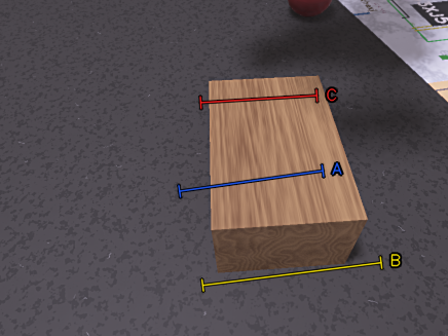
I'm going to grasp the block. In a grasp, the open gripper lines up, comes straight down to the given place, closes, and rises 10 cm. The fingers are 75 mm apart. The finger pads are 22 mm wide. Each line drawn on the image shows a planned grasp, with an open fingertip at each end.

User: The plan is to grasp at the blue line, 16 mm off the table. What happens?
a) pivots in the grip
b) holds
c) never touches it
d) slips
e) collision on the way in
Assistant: e
